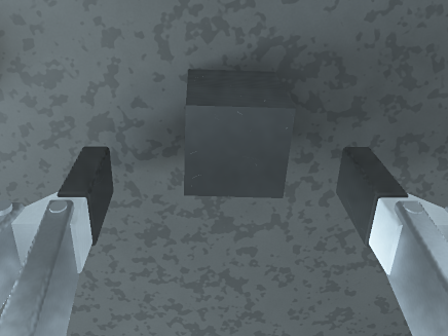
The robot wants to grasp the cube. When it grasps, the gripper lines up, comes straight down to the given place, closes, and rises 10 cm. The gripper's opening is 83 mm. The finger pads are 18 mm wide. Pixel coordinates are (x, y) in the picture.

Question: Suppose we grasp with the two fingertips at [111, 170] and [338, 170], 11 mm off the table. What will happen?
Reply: It's held firmly, and lifts cleanly.
